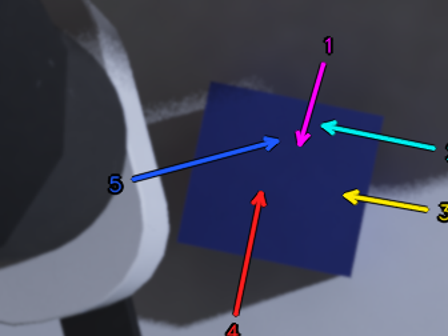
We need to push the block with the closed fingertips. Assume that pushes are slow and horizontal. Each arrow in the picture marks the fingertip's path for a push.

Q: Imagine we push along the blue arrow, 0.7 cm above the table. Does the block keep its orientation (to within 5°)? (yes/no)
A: no
